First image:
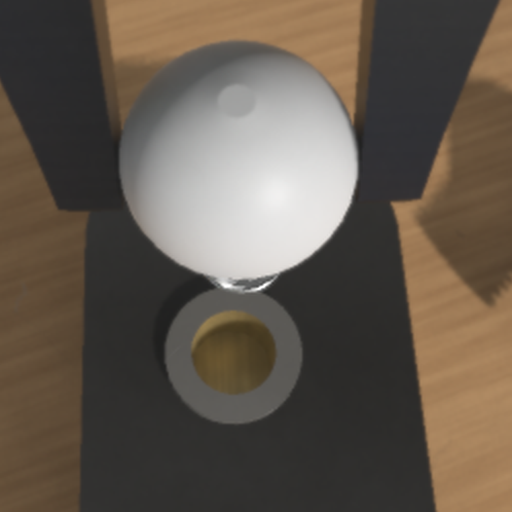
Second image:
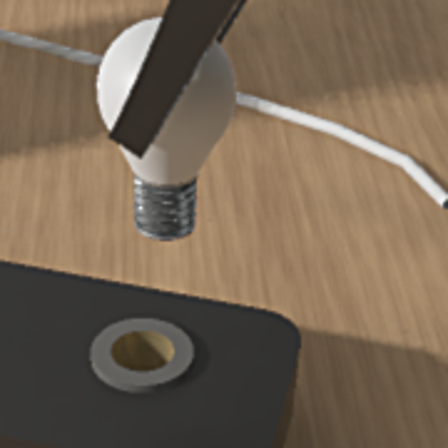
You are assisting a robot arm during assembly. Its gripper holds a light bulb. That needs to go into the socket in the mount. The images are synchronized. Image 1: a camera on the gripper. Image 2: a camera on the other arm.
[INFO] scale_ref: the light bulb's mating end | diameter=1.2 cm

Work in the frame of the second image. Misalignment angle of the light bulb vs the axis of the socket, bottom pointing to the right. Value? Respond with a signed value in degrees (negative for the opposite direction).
-1
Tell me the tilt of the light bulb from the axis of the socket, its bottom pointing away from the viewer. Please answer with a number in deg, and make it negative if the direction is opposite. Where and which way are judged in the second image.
-4
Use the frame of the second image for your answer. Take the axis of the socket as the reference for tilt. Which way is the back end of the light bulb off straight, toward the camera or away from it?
Away from the camera, by 4°.
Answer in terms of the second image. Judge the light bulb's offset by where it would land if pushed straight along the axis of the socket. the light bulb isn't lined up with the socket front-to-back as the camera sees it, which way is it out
forward, toward the camera
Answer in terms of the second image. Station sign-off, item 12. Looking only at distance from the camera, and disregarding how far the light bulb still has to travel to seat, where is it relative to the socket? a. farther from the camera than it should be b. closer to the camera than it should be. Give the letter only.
b
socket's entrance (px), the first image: (233, 351)
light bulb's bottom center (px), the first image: (241, 251)
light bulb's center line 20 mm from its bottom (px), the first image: (239, 186)
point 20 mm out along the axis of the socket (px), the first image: (240, 315)
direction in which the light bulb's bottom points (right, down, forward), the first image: [0.00, 0.41, 0.91]
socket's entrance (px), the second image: (142, 350)
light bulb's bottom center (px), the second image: (164, 226)
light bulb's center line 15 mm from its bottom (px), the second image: (166, 153)
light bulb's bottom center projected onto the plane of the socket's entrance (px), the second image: (164, 354)
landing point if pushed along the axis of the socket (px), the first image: (230, 322)
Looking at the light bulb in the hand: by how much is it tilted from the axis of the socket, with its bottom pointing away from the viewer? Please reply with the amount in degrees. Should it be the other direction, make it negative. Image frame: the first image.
+1
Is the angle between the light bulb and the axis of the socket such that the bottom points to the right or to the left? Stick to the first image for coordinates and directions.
right
